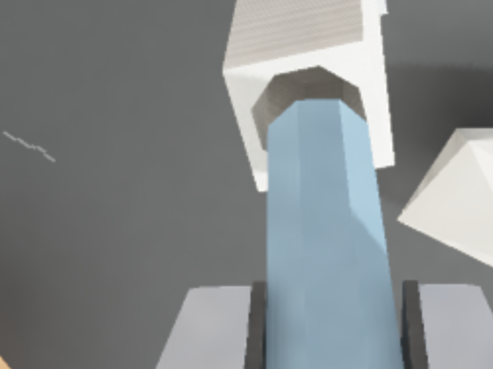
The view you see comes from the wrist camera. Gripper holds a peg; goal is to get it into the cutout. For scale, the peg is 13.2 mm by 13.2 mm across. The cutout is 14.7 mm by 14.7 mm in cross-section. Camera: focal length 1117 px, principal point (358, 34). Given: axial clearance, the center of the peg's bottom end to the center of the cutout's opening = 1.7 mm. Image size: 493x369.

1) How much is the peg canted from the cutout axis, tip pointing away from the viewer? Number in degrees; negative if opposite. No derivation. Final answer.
-3

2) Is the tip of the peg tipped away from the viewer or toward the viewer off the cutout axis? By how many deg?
3 degrees toward

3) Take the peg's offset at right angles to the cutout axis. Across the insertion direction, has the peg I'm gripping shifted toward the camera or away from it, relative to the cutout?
It has shifted away from the camera.

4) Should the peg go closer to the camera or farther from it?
Closer

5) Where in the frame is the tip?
(318, 142)

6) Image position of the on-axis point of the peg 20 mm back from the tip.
(324, 236)

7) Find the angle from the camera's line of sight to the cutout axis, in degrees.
28

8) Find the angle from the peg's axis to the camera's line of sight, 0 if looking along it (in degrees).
33

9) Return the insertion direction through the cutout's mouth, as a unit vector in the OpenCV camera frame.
[-0.02, -0.40, 0.91]

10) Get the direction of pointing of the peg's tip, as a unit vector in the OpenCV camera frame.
[-0.07, -0.46, 0.89]

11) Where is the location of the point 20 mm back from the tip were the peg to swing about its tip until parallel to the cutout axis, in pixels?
(316, 228)

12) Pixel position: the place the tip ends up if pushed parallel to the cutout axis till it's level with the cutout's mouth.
(318, 136)

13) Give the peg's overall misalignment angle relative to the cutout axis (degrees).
4
